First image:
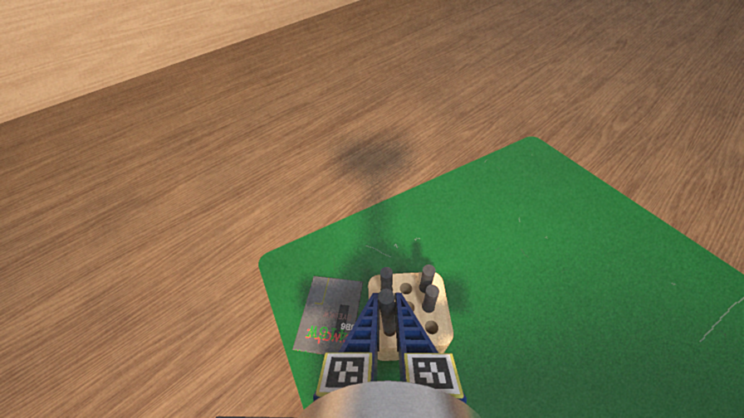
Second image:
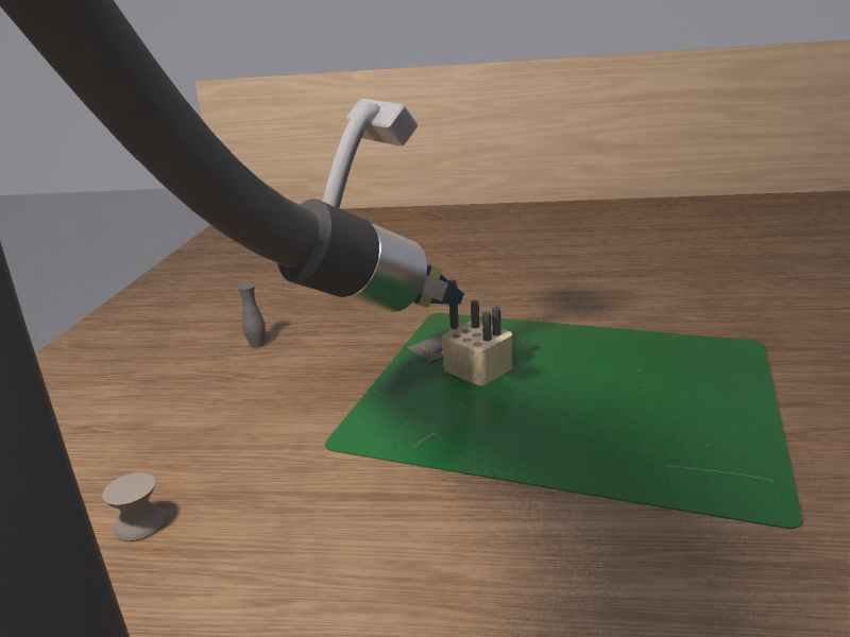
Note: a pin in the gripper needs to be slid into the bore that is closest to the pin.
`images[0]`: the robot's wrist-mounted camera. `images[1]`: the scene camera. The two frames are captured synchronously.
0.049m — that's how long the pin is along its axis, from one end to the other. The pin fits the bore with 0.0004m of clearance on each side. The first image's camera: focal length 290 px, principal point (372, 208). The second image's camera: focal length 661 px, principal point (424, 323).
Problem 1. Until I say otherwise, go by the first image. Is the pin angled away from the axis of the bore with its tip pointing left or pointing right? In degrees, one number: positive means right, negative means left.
+2
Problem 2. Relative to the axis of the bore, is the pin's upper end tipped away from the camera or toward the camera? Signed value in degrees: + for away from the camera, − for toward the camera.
+1
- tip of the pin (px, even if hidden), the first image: (389, 328)
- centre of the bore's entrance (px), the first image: (389, 329)
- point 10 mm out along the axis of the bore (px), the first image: (389, 324)
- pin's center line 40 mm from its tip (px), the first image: (386, 303)
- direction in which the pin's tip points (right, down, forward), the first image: [0.08, 0.64, 0.76]
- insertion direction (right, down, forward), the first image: [0.05, 0.63, 0.78]
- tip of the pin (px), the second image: (454, 329)
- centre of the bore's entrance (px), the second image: (456, 336)
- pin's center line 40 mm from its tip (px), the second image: (452, 289)
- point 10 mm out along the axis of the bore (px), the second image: (455, 326)
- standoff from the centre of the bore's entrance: 8 mm
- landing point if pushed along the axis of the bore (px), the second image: (455, 336)
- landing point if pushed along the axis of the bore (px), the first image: (389, 332)
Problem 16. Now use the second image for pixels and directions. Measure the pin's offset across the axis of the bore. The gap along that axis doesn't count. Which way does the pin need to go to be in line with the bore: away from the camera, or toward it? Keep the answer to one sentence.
It needs to go away from the camera.
